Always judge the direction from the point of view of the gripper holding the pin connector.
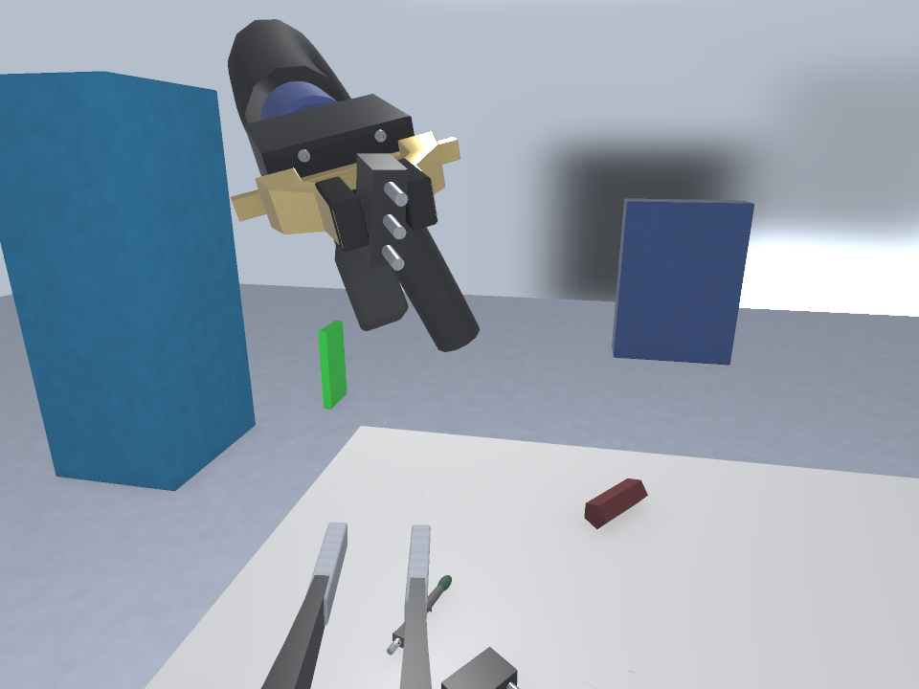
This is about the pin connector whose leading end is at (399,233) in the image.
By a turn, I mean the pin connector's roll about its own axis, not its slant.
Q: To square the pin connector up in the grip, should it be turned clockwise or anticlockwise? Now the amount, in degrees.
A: 14 degrees clockwise

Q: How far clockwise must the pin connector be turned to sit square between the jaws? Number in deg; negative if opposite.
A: +14
